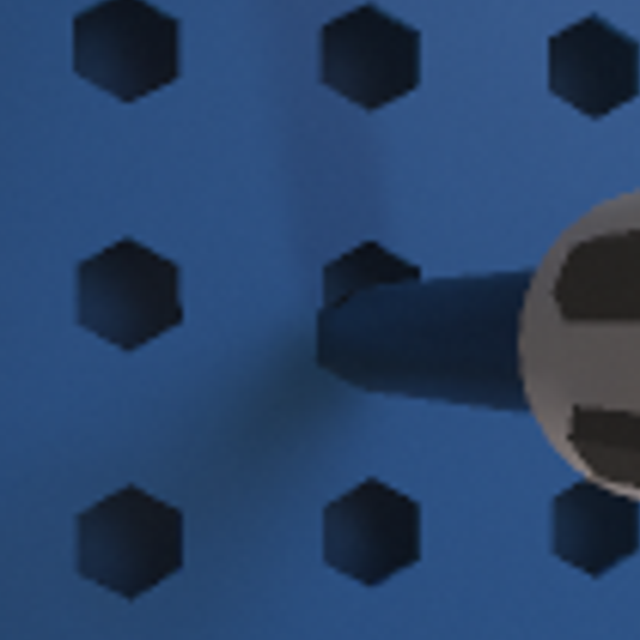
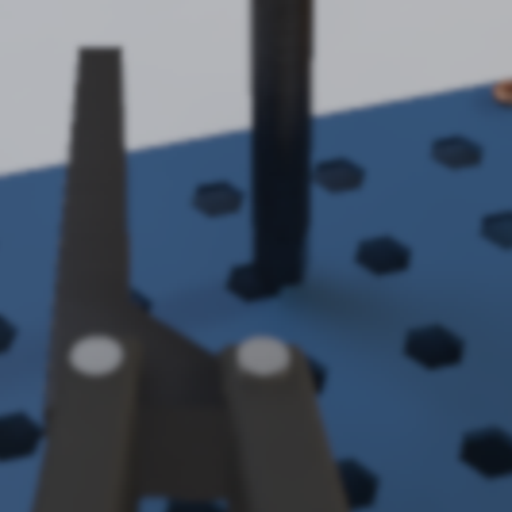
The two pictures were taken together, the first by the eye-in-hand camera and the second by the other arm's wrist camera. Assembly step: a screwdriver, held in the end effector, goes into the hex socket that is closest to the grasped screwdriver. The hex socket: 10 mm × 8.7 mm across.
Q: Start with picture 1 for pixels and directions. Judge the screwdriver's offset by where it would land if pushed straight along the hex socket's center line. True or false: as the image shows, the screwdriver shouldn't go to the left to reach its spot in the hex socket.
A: True
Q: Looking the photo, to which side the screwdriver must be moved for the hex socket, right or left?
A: Right
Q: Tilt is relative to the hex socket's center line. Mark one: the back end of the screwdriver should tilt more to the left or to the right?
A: left
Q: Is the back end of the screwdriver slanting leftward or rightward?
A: It slants rightward.
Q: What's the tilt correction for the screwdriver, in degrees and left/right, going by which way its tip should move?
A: 3° right
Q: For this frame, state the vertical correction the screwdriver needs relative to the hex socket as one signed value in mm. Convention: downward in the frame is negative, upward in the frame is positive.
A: +4 mm
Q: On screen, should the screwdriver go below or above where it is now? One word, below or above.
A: above
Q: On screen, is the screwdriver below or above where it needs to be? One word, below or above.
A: below
